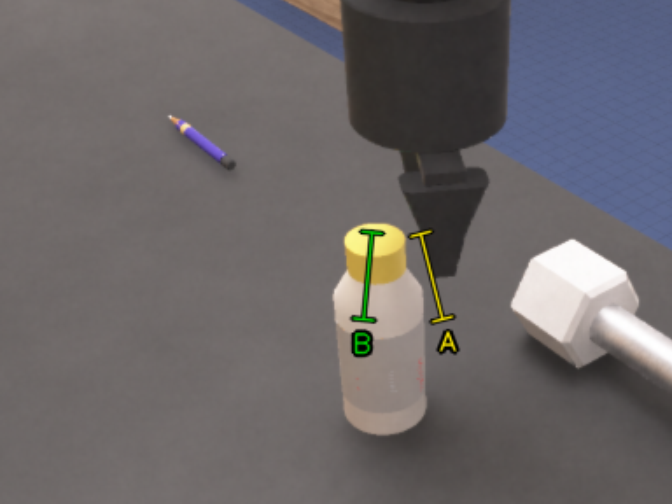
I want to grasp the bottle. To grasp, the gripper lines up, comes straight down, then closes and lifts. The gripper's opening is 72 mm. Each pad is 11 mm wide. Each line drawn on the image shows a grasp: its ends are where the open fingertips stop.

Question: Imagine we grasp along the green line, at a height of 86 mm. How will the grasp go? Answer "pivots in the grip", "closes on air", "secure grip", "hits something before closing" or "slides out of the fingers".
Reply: secure grip
